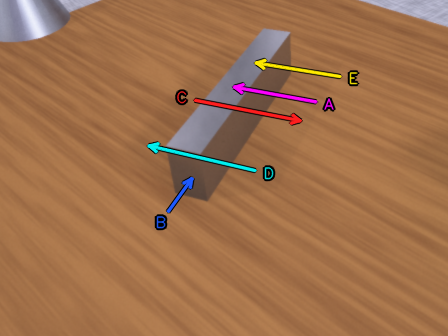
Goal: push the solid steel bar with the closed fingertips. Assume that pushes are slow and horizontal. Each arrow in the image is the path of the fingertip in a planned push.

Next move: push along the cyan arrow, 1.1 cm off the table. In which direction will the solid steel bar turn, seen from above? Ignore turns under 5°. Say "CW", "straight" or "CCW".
CW
